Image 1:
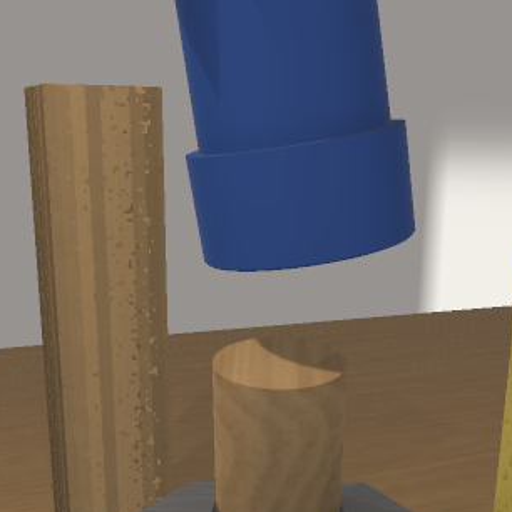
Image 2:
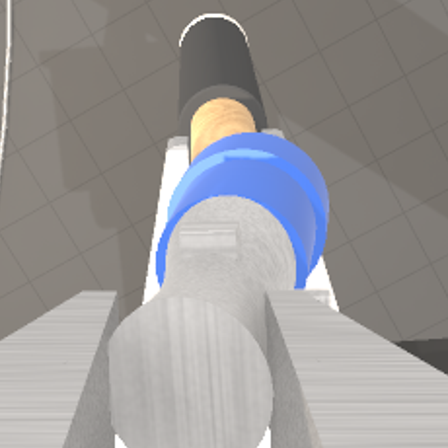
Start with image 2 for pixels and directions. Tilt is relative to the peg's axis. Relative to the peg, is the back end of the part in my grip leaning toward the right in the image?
No
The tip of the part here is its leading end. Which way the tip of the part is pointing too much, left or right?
It points too much to the right.
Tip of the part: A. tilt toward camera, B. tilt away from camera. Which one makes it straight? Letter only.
A
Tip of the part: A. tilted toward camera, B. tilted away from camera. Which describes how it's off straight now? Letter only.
B
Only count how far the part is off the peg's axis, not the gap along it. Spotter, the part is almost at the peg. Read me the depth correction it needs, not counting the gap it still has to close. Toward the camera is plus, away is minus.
-9.3 mm
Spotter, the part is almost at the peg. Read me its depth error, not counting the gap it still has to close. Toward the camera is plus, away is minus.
+9.3 mm
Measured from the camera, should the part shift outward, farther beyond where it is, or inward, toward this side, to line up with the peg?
Outward
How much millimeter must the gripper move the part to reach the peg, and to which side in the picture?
3.9 mm to the left
